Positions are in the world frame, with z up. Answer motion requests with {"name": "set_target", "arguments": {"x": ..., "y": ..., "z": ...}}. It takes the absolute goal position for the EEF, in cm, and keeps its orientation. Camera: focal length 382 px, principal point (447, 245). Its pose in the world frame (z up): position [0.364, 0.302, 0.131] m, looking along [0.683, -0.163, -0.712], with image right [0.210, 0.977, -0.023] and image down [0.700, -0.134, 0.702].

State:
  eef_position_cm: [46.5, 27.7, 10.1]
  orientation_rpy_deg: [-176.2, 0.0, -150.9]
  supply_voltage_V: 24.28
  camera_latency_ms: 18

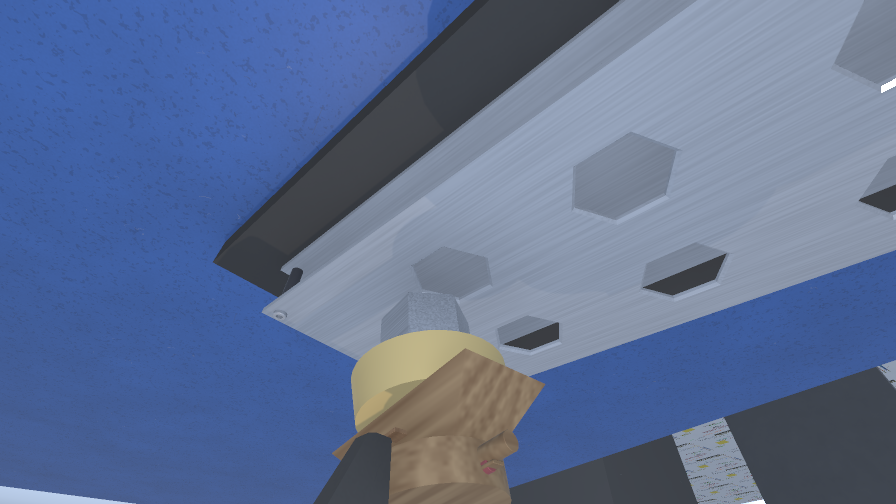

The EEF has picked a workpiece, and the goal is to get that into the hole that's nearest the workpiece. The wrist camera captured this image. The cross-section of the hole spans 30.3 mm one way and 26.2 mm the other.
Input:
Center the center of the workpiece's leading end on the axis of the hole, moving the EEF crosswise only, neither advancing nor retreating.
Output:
{"name": "set_target", "arguments": {"x": 46.4, "y": 28.6, "z": 10.1}}

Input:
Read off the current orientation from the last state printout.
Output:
[-176.2, 0.0, -150.9]

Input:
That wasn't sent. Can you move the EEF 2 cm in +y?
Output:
{"name": "set_target", "arguments": {"x": 46.5, "y": 29.7, "z": 10.1}}
